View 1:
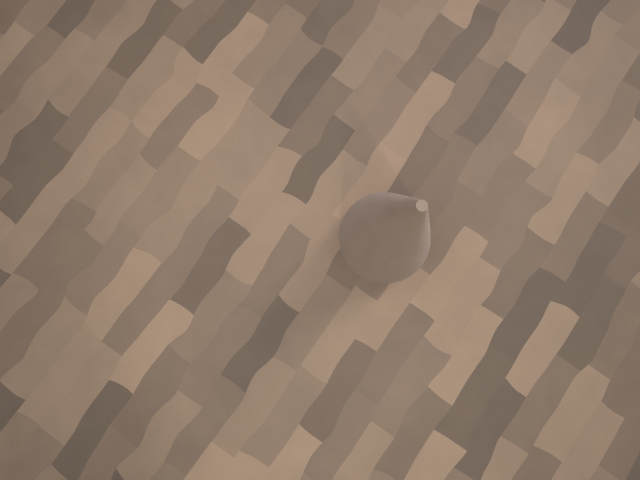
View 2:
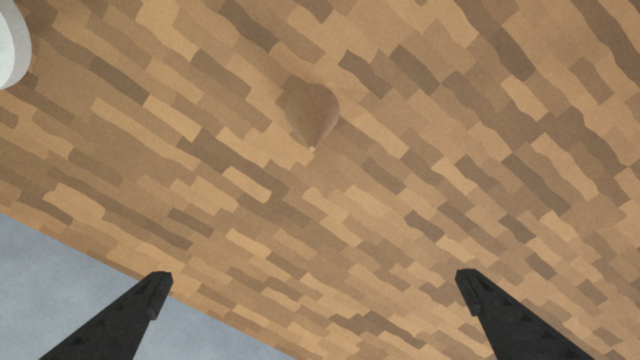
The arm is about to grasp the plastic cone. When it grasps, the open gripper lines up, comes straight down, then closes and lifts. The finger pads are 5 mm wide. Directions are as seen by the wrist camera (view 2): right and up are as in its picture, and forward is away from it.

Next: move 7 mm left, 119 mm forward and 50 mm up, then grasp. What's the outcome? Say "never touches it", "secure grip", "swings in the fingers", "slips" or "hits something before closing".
never touches it

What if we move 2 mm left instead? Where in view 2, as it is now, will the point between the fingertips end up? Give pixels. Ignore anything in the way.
[310, 275]

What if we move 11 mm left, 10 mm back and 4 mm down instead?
[281, 294]

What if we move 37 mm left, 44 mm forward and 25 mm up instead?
[239, 199]

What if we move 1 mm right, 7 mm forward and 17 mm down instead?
[318, 315]

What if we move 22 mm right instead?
[376, 274]

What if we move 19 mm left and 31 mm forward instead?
[273, 256]
